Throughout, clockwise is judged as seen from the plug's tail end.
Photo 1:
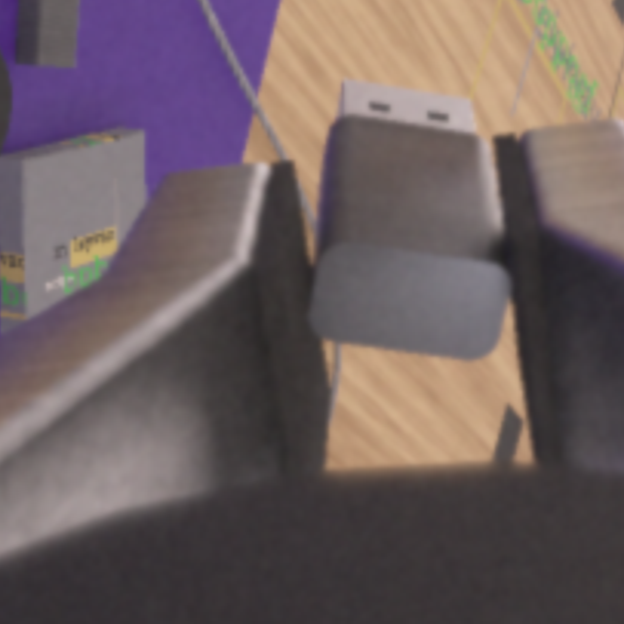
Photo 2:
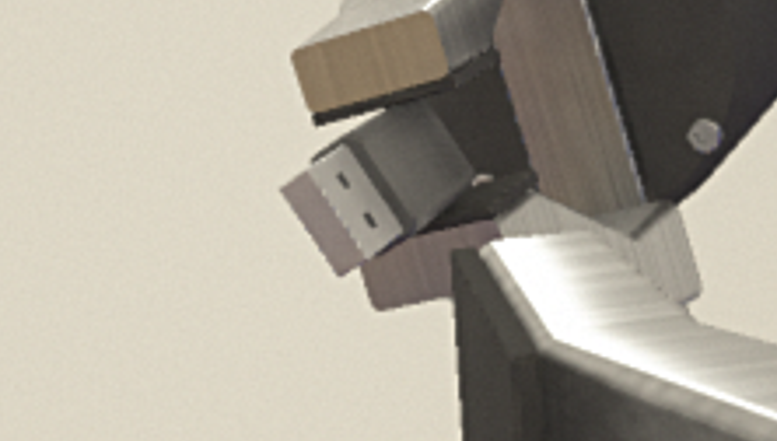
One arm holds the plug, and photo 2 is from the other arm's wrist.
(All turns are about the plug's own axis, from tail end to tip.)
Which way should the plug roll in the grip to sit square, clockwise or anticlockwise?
Anticlockwise
